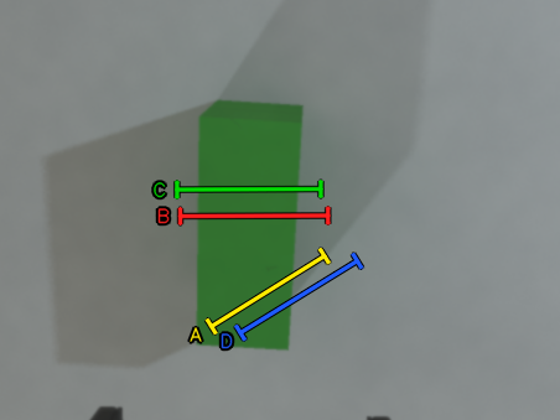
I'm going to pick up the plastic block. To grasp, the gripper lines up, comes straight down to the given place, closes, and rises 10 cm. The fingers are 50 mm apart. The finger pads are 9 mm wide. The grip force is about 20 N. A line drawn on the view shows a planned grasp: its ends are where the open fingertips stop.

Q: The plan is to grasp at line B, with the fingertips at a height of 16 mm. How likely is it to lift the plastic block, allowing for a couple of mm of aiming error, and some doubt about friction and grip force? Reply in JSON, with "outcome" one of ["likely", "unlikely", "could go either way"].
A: {"outcome": "likely"}
